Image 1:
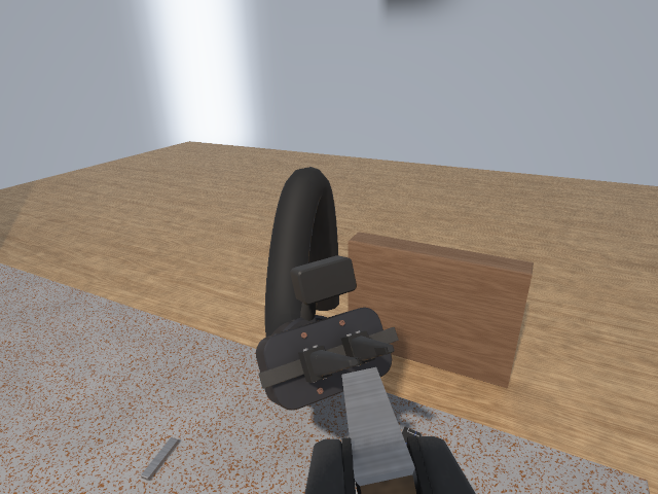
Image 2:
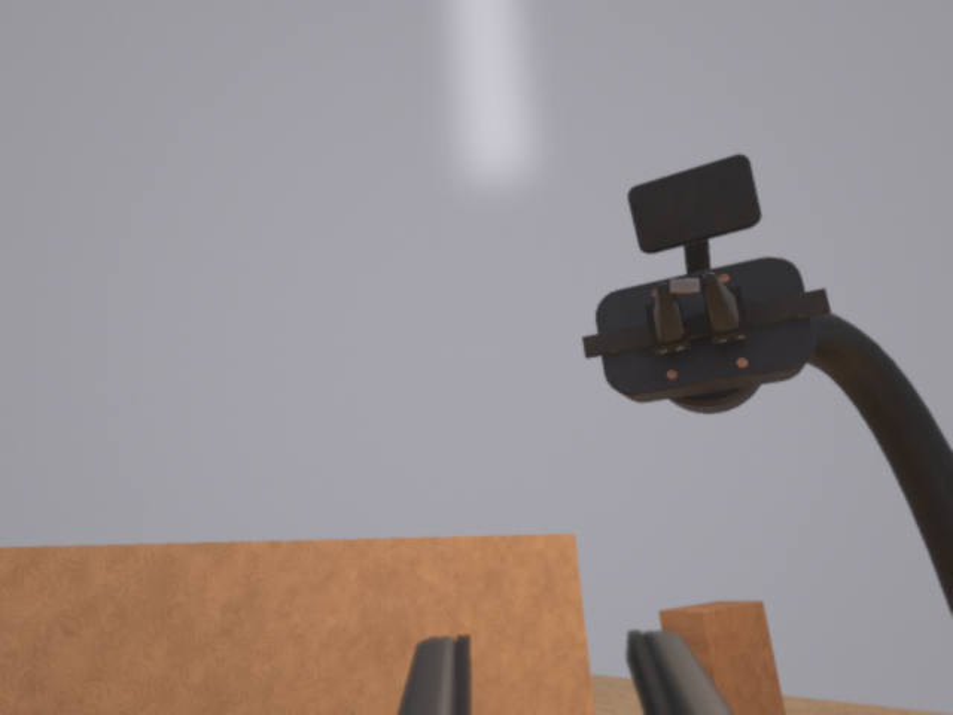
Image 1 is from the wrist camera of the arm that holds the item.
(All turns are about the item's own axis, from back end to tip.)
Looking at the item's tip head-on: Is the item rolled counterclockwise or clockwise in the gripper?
Clockwise

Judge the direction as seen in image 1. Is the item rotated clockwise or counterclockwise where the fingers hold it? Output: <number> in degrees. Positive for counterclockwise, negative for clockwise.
11
